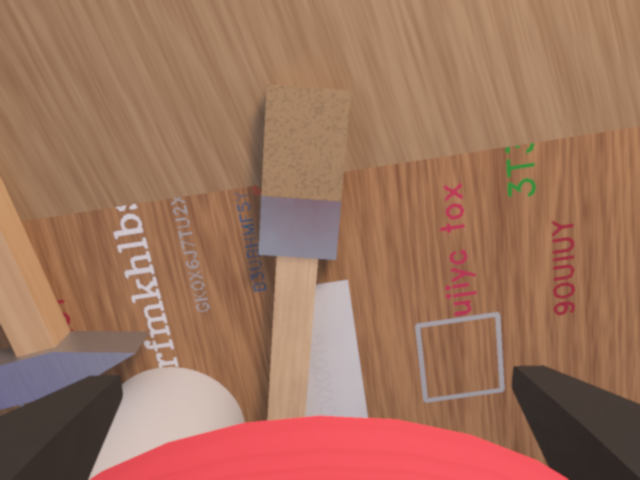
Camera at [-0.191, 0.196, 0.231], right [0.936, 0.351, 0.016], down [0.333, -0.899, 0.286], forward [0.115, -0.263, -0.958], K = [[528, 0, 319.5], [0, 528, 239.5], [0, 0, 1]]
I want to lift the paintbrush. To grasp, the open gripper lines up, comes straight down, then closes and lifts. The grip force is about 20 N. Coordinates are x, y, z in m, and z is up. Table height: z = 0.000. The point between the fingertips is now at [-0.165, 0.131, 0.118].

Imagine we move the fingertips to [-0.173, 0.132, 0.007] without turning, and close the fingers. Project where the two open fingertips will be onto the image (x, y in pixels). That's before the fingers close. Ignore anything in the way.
[191, 239] and [406, 235]

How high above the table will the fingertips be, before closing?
0.007 m

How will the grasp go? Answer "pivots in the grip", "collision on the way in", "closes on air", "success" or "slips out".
success
